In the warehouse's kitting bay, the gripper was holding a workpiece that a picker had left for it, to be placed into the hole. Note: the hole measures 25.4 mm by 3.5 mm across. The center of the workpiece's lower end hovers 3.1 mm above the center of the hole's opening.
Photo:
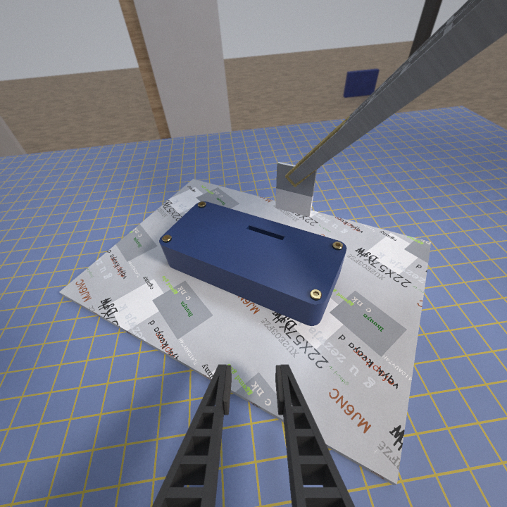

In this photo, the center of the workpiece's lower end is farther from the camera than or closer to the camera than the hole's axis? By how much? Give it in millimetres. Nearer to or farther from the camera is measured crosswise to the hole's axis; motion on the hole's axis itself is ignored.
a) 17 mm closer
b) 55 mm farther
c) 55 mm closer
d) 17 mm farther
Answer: d

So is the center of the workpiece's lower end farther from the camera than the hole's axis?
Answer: yes

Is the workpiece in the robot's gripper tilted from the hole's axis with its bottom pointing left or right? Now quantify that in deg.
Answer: 1.3° left

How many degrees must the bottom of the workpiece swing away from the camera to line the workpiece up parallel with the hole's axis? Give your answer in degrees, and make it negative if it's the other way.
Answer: 3.1

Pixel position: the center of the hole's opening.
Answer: (264, 231)

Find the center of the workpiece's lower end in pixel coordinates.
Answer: (292, 211)

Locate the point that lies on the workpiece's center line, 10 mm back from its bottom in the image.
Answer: (293, 198)

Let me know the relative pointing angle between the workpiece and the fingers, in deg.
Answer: 39.7

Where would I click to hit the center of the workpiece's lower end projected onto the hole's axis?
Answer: (264, 228)

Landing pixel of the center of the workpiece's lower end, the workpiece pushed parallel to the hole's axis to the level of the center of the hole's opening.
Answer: (292, 215)
